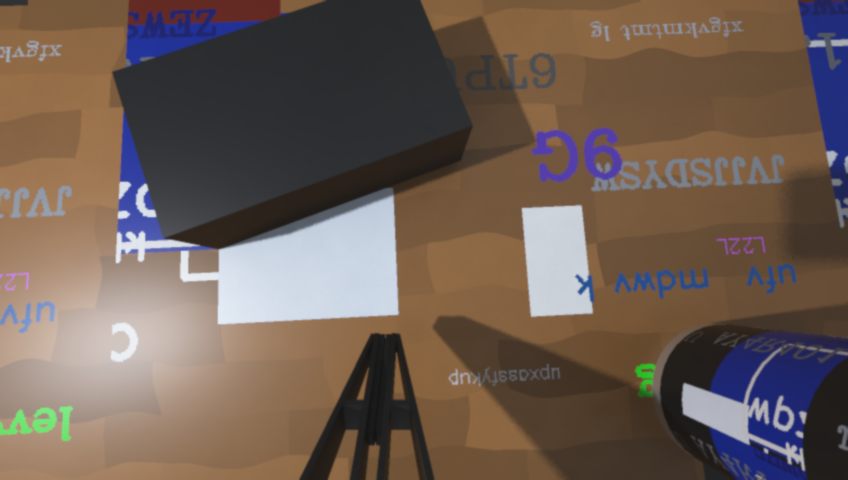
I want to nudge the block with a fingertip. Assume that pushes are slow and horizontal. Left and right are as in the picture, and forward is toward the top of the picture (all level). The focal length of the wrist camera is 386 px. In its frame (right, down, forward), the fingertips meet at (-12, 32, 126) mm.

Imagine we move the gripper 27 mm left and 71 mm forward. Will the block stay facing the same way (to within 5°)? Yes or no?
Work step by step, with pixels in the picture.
The push goes from (385, 339) to (310, 128).
In the picture, it goes mostly up.
The center of mass is at (307, 121). Projected to the push's height, it's at (300, 111).
The push's line passes through the center of mass.
Pushing up, through the center of mass, slides it with almost no turn.
Answer: Yes
